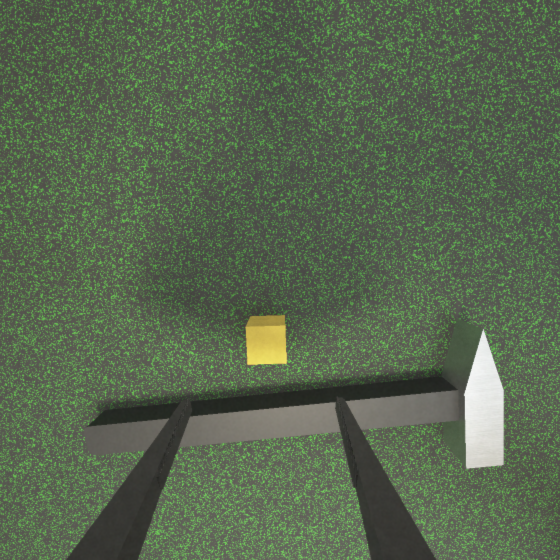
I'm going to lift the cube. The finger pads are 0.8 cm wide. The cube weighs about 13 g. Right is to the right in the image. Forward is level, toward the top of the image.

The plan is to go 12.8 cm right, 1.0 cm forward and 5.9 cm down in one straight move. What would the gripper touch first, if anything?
The hammer
